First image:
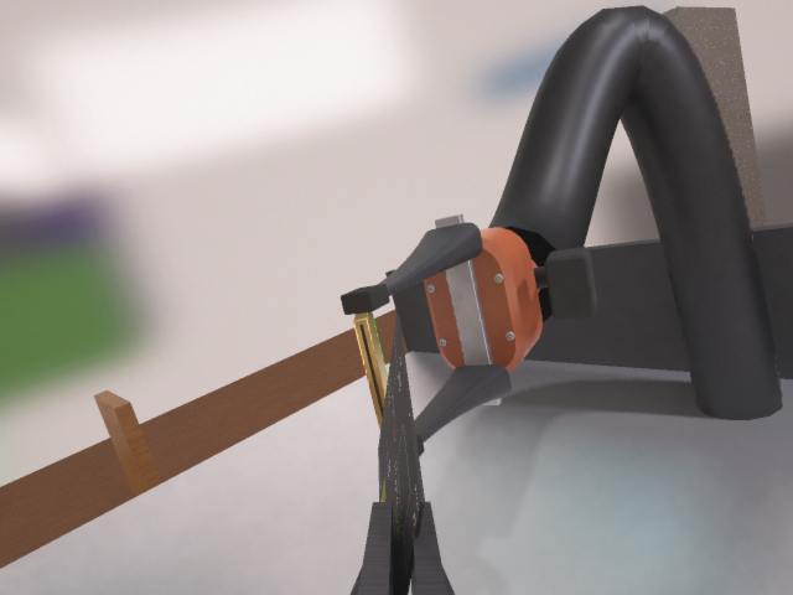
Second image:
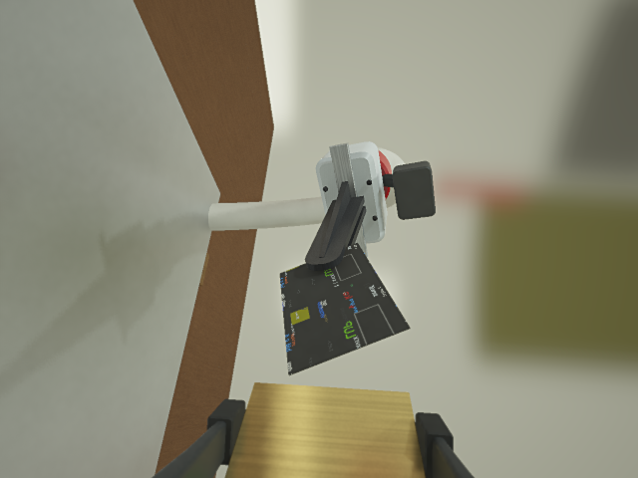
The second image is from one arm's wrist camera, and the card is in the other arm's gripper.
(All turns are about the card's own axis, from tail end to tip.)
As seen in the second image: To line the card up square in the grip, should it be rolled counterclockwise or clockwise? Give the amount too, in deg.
clockwise, 8 deg
